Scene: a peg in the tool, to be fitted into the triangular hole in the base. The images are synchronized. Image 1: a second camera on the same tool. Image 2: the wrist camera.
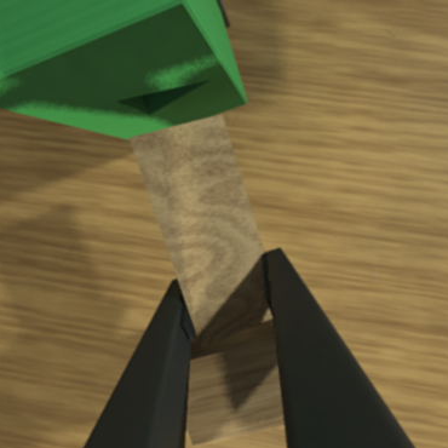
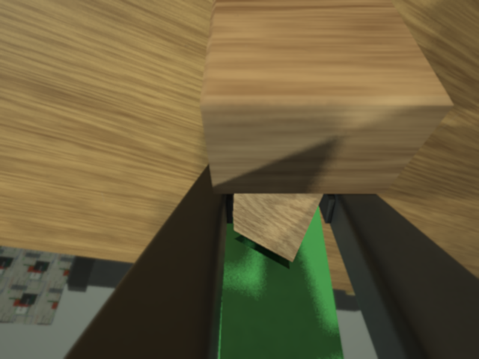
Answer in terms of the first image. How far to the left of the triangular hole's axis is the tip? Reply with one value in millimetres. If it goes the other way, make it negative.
0.0

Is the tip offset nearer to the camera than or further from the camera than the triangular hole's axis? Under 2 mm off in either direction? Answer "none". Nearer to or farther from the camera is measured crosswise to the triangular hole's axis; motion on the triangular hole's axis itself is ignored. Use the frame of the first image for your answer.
none

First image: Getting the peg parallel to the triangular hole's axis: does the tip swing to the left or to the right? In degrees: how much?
0°

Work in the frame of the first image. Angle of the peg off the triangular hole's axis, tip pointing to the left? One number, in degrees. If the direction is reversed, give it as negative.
0

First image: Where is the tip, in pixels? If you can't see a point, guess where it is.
(170, 132)

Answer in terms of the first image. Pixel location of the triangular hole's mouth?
(159, 99)

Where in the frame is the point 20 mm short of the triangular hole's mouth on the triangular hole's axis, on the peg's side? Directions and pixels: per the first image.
(180, 163)

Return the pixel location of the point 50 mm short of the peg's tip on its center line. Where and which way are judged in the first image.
(219, 283)

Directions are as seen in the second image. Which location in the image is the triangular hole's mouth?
(269, 238)

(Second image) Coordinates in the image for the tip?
(271, 230)

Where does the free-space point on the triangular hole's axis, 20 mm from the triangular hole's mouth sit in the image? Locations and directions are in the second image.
(272, 221)

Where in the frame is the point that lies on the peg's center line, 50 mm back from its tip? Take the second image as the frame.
(283, 166)

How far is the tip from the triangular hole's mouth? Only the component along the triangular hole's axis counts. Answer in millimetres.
10.3 mm

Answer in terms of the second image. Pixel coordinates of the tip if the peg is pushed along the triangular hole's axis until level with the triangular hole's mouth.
(269, 238)

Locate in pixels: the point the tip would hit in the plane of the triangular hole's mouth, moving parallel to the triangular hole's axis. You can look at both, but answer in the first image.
(159, 99)

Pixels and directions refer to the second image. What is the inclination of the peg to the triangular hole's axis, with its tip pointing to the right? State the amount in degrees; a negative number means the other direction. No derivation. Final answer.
0

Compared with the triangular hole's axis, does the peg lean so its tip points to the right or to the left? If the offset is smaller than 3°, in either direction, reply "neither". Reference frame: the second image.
neither
